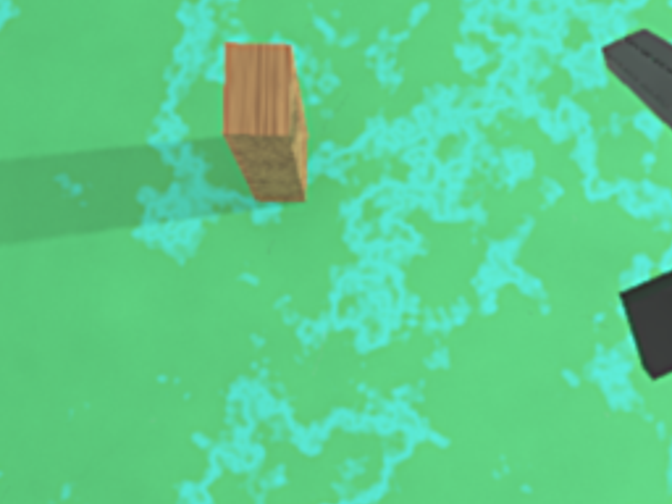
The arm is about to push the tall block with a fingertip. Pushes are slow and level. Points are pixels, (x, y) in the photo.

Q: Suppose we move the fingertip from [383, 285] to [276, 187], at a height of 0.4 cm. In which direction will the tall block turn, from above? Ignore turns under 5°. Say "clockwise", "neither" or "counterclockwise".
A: clockwise
